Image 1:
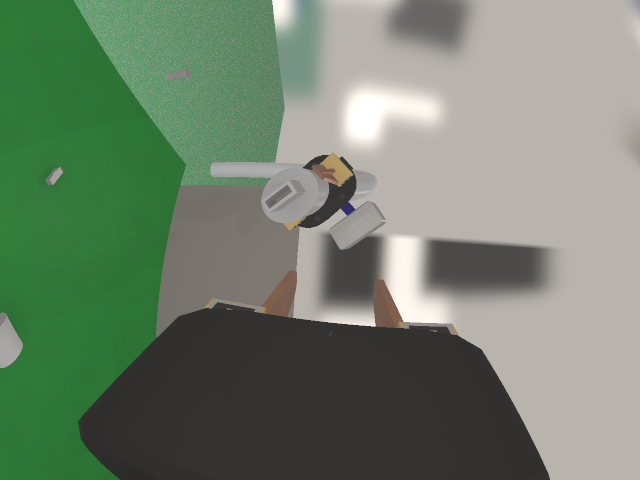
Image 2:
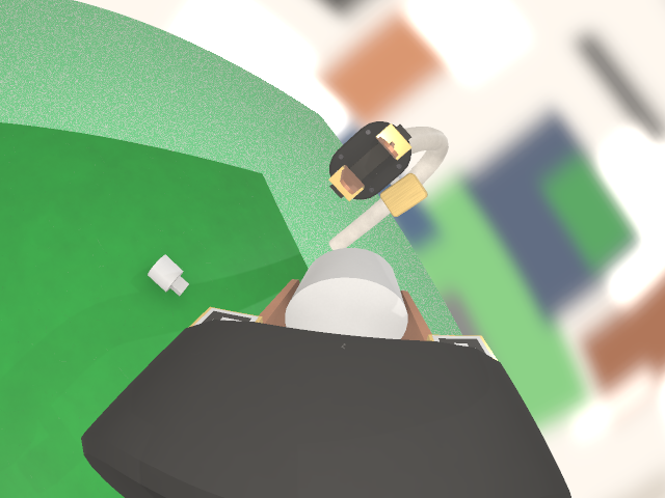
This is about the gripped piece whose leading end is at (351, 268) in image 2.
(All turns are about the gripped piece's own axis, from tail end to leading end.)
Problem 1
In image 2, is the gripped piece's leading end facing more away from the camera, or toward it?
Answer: Away
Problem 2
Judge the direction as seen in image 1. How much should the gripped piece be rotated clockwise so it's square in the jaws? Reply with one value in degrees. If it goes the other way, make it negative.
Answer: -8.1
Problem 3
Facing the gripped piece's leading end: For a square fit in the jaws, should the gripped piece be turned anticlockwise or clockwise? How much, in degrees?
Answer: Anticlockwise, 8.1°
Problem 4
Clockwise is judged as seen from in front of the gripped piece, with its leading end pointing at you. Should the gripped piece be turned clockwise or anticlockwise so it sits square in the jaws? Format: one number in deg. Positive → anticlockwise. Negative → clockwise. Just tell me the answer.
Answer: 8.1
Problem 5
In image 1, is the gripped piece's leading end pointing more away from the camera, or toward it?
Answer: Toward
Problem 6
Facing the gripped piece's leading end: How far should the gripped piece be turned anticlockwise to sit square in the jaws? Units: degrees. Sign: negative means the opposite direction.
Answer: 8.1
